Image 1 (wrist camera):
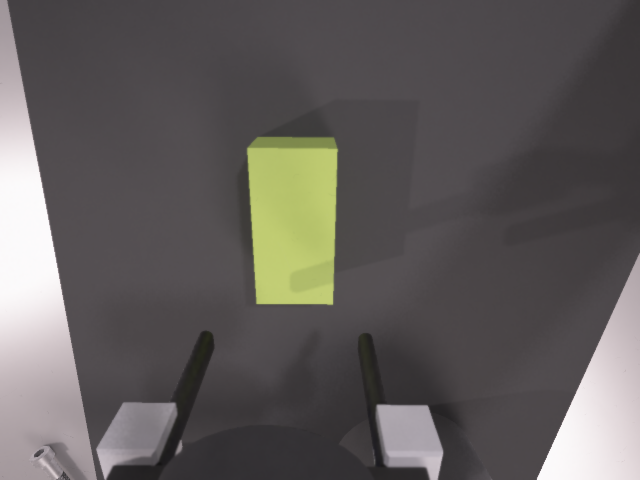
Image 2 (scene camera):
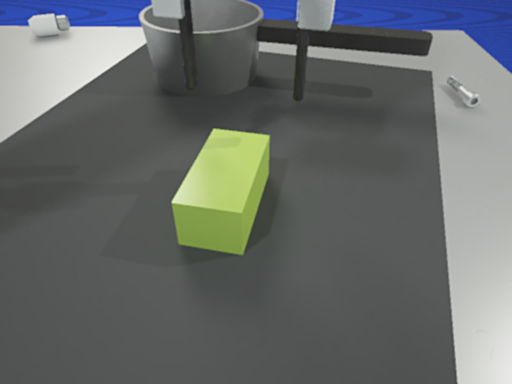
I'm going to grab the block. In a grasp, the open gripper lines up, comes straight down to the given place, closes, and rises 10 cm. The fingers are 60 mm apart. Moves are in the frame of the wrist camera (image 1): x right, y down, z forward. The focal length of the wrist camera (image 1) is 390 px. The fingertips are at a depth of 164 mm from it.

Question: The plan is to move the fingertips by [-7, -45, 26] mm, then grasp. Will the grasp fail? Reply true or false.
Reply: false
